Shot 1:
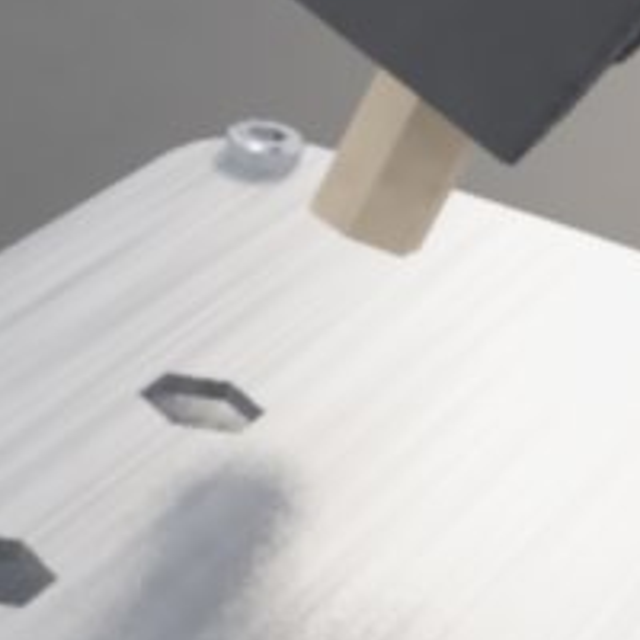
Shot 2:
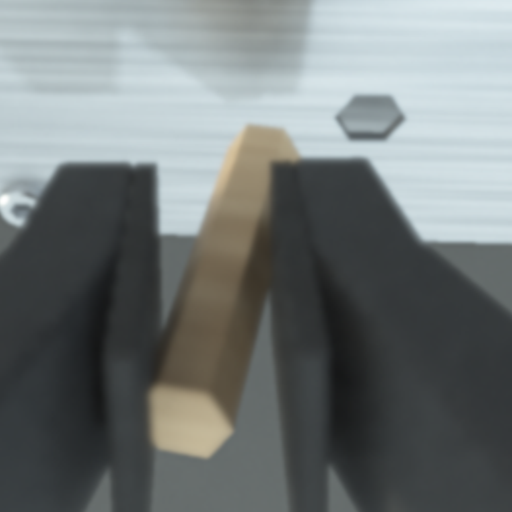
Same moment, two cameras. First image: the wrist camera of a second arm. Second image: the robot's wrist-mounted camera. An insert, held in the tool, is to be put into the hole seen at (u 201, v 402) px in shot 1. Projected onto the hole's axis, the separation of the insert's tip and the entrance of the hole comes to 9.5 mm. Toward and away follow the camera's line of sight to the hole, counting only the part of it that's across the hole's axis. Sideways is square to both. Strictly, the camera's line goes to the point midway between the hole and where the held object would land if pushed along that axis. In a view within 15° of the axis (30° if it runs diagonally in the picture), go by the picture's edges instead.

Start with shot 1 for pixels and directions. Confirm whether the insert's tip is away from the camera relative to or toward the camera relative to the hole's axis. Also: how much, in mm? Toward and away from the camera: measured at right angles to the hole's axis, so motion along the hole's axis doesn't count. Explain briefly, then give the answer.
Shot 1: tip at (363, 230), hole at (201, 402)
Shot 2: tip at (264, 152), hole at (370, 118)
Let g be the gap along the axis, d the offset away from shot 1's camera, and s the offset to the right in shot 1
s ≈ 7.1 mm
In shot 1 it looks 13.4 mm out along the axis: 0.89 g + 0.46 d - 0.01 s = 13.4
In shot 2 it looks -11.8 mm across the axis (right is positive): -0.99 d - 0.12 s = -11.8
Solving: g = 9.4 mm, d = 11.1 mm
So: Away, 11.1 mm
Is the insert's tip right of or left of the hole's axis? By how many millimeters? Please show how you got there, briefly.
Tip at (363, 230), hole at (201, 402)
Gap along the axis ≈ 9.5 mm
Pushed straight in, it lands at (327, 355)
Its miss has a component of 108.5 px right
Scale that way ≈ 15.38 px/mm
Offset = 108.5 / 15.38 = 7.1 mm
So: Right, 7.1 mm
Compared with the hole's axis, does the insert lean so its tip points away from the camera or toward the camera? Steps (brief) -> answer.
If it were straight, the insert would be seen about 67° from end-on
It's seen about 76° from end-on
Its back end leans 76 - 67 = 9° away from the camera, so its tip points toward the camera
So: Toward
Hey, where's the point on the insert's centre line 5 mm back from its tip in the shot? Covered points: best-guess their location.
(399, 162)
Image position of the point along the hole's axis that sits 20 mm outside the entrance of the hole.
(275, 119)
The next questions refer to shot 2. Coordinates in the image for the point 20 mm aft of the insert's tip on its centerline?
(228, 273)
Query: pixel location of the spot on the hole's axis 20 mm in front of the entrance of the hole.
(389, 249)
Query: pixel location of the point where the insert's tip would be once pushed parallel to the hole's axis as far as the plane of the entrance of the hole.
(263, 95)
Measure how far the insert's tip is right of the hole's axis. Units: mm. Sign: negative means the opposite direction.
-12.2
